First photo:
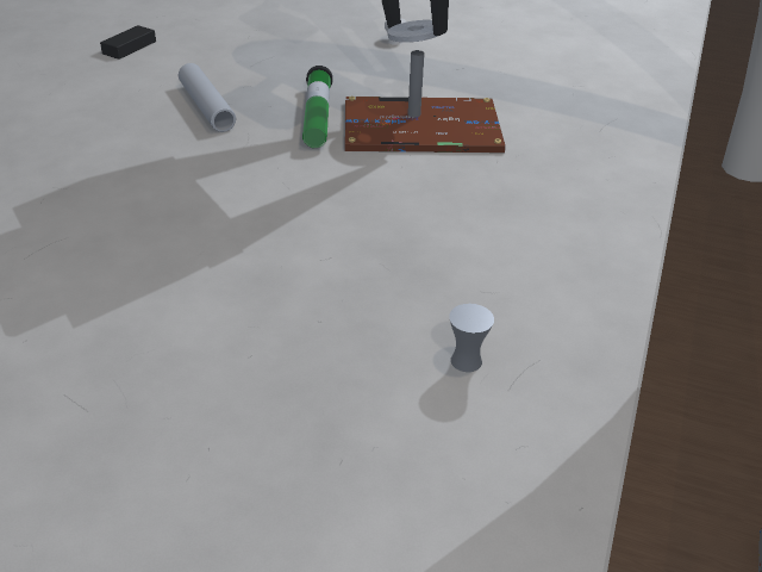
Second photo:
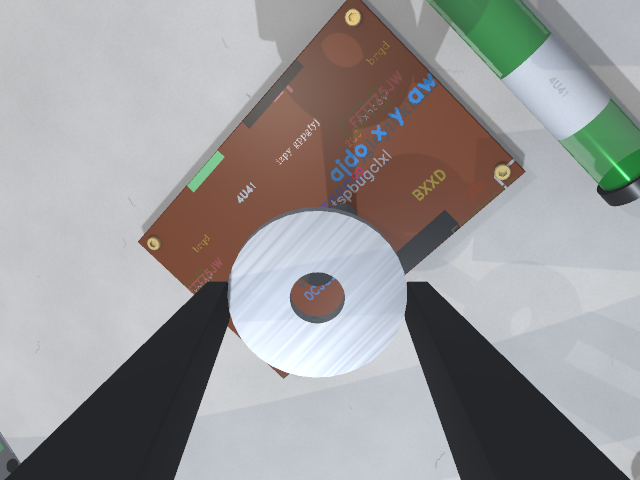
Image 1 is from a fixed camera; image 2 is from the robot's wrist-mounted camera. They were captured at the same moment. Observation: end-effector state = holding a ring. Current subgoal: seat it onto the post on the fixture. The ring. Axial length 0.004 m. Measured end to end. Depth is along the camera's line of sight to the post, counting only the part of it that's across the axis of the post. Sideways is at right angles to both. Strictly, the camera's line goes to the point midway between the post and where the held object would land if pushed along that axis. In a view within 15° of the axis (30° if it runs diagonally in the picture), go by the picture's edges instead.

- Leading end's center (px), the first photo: (416, 33)
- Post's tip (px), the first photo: (417, 52)
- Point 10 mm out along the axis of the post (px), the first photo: (418, 40)
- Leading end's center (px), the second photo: (317, 291)
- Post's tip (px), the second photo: (315, 268)
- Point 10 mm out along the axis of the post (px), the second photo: (308, 282)
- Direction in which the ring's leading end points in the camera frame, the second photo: [0.00, -0.29, 0.96]
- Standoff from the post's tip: 14 mm
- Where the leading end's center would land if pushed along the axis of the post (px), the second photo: (327, 270)
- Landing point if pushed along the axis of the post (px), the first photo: (415, 51)

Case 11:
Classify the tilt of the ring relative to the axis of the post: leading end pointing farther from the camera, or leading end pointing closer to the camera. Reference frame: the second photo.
Farther

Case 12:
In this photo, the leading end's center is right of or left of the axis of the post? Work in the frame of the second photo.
Right

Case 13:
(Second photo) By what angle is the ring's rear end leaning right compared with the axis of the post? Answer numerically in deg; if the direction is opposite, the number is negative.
9

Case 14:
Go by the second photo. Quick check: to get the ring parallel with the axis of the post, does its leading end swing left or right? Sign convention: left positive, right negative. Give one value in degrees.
-9
